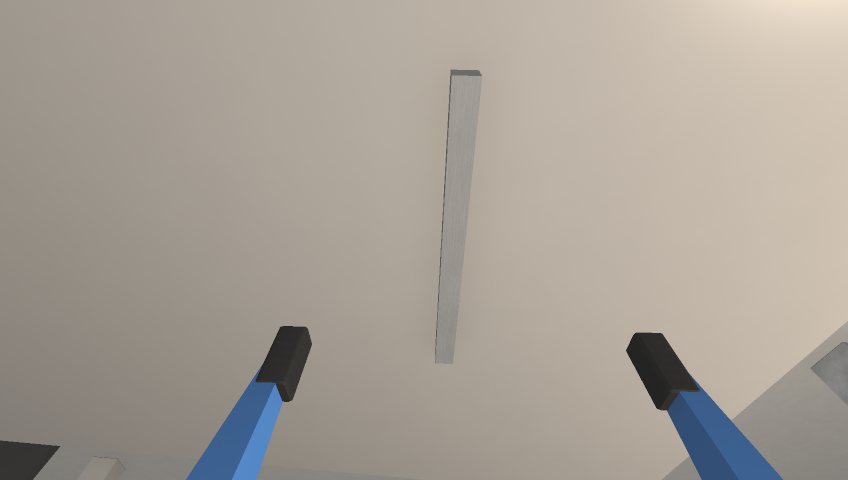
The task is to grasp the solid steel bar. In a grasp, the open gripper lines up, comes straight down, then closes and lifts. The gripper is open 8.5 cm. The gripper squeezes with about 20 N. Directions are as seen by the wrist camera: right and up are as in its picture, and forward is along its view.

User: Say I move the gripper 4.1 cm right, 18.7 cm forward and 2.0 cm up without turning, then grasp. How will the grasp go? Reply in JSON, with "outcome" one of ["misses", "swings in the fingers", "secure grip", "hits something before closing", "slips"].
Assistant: {"outcome": "secure grip"}

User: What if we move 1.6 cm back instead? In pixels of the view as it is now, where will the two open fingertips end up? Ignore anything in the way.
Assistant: (287, 355) and (671, 362)

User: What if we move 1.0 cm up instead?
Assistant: (310, 300) and (628, 305)

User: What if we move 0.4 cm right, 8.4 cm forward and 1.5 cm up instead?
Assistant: (370, 261) and (539, 263)

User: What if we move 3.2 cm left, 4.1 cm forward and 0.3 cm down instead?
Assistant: (260, 314) and (482, 318)
